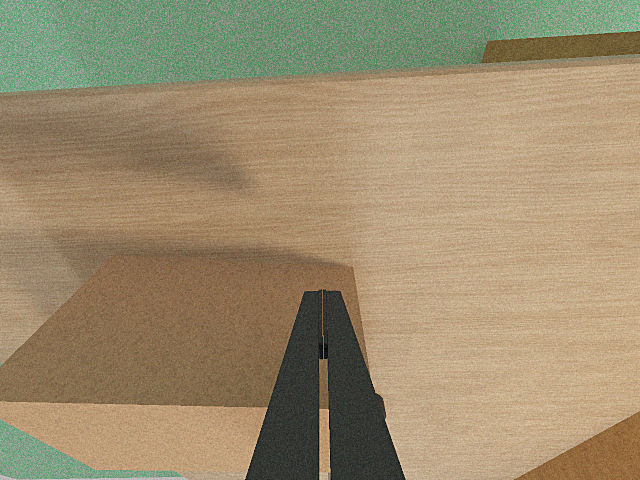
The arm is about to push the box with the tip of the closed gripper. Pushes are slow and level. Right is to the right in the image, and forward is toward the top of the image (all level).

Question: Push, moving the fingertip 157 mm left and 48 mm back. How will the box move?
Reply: It slides, and turns counterclockwise by about 10° (seen from above).
